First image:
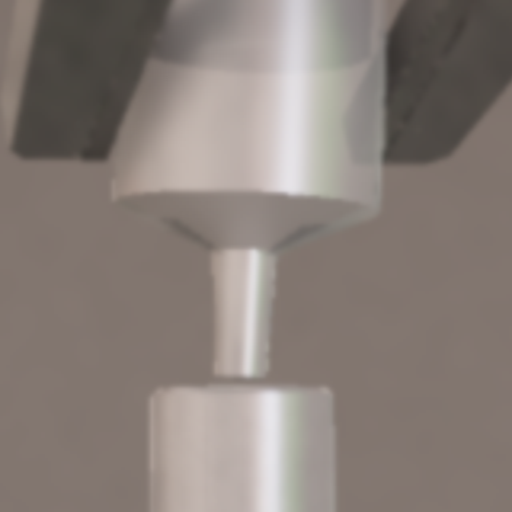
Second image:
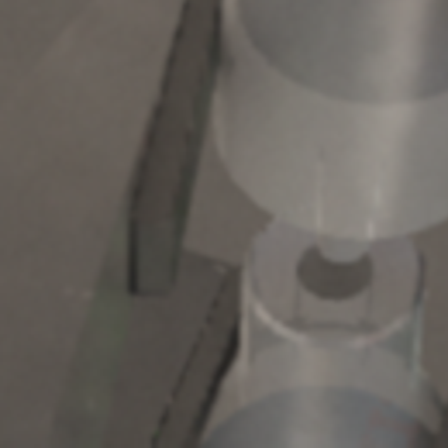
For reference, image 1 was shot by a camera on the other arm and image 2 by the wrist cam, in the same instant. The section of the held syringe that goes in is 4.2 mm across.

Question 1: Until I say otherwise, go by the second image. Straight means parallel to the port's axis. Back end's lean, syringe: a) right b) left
a

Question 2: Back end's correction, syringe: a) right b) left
b

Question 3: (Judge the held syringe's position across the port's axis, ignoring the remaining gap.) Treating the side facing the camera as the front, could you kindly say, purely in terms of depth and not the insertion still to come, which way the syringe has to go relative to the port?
Toward the front
